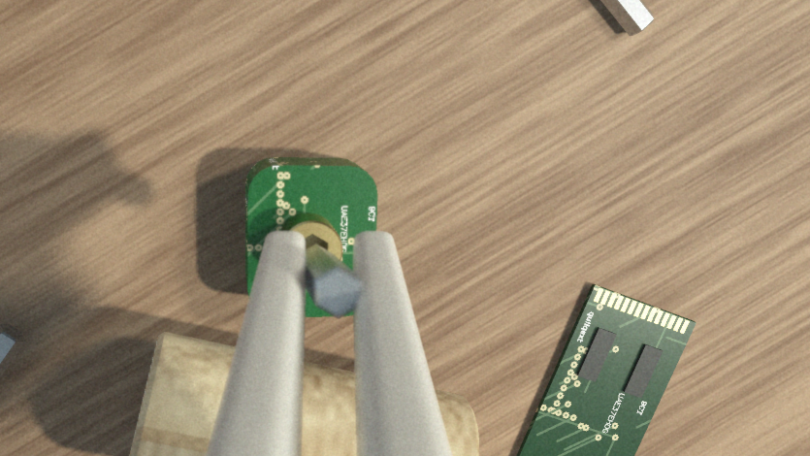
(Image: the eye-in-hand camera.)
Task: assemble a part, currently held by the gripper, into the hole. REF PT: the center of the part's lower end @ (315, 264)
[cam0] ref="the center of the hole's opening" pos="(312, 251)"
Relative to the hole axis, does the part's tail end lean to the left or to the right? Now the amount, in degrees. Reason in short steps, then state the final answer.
Tip at (315, 264)
30 mm back along its center line: (332, 284)
If it were straight, that would be at (337, 309)
The difference has a component of 5.0 px to the left
At about 6.51 px/mm, that's 5.0 / 6.51 = 0.8 mm
Its tail end leans asin(0.8 / 30) = 2° that way, so its tip points to the right
Answer: left, 2°
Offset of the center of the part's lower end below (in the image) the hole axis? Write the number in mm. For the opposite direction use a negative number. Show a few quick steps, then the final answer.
Tip at (315, 264), hole at (312, 251)
Gap along the axis ≈ 22.7 mm
Pushed straight in, it lands at (303, 239)
Its miss has a component of 12.4 px toward the top of the picture
Scale that way ≈ 4.59 px/mm
Offset = 12.4 / 4.59 = 2.7 mm
Answer: -2.7
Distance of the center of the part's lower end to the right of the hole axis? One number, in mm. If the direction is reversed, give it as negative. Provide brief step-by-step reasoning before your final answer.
Tip at (315, 264), hole at (312, 251)
Gap along the axis ≈ 22.7 mm
Pushed straight in, it lands at (303, 239)
Its miss has a component of 8.3 px to the left
Scale that way ≈ 4.67 px/mm
Offset = 8.3 / 4.67 = 1.8 mm
Answer: -1.8
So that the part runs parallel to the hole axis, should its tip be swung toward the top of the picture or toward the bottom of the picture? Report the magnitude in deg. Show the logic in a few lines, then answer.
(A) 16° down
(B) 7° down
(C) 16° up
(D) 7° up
Tip at (315, 264)
30 mm back along its center line: (332, 284)
If it were straight, that would be at (337, 309)
The difference has a component of 24.5 px toward the top of the picture
At about 6.33 px/mm, that's 24.5 / 6.33 = 3.9 mm
Its tail end leans asin(3.9 / 30) = 7° that way, so its tip points toward the bottom of the picture
Answer: D
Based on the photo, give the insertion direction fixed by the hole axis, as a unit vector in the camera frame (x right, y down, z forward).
[-0.12, -0.20, 0.97]
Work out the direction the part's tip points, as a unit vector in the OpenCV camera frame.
[-0.10, -0.07, 0.99]
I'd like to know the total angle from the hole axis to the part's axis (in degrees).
8°
